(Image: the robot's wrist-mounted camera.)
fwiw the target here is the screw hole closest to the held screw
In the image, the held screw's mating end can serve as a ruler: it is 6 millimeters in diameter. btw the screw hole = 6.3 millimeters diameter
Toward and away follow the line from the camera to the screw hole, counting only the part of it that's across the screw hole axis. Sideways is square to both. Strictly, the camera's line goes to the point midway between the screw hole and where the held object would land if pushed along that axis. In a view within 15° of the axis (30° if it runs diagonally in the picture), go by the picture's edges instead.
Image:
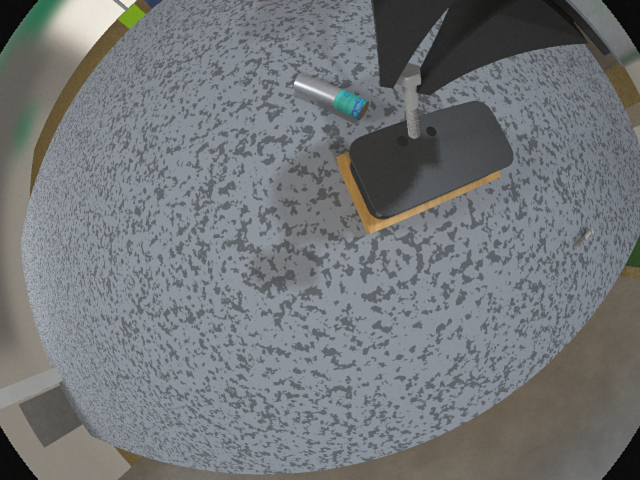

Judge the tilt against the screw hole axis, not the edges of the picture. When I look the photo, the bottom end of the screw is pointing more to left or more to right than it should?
right
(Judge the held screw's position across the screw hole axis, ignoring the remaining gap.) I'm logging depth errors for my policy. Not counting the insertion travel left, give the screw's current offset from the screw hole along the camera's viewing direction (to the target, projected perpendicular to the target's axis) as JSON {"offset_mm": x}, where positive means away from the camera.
{"offset_mm": 2.1}
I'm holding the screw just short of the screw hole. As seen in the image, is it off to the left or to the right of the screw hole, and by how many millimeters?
To the right, 3.4 mm
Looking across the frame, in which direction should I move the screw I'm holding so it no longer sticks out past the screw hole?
To the left.
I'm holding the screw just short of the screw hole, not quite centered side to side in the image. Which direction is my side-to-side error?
Rightward.
